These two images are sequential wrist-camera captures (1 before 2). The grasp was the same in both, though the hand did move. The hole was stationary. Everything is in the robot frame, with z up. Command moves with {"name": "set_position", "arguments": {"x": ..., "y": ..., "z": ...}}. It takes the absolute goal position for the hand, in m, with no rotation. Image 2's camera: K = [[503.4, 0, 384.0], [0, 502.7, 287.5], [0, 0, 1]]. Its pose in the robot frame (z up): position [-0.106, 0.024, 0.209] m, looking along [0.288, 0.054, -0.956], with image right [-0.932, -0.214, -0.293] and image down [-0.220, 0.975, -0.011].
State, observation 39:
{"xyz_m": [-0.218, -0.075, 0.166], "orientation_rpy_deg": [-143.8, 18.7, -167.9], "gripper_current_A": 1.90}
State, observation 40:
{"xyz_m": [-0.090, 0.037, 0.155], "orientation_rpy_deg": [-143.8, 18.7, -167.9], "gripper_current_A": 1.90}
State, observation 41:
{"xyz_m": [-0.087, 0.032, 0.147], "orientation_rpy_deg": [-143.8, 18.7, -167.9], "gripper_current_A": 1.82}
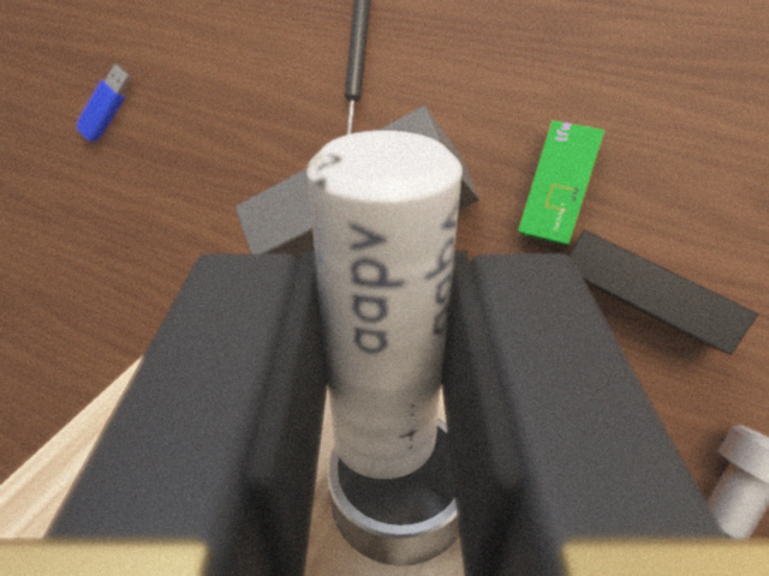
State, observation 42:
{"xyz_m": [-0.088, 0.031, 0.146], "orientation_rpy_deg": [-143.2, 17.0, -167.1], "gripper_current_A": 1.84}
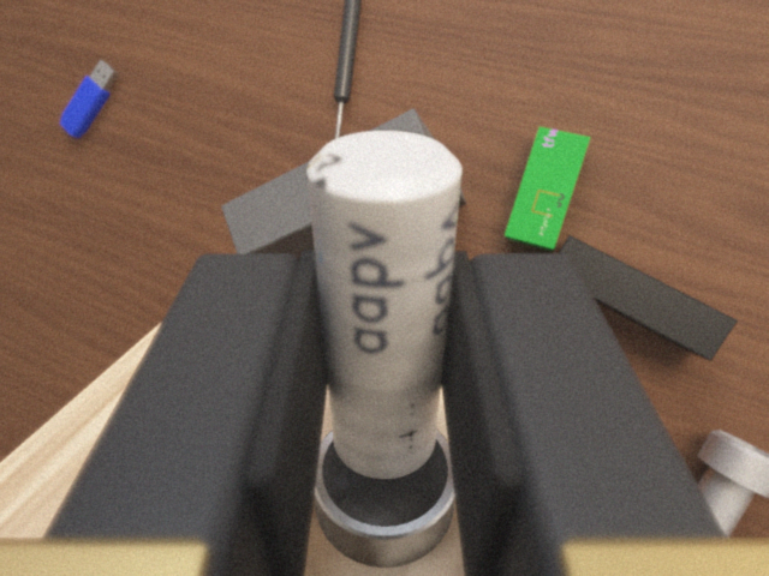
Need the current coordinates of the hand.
[-0.088, 0.031, 0.146]

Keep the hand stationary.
{"name": "set_position", "arguments": {"x": -0.088, "y": 0.031, "z": 0.146}}

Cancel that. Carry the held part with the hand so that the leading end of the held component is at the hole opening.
{"name": "set_position", "arguments": {"x": -0.089, "y": 0.034, "z": 0.148}}
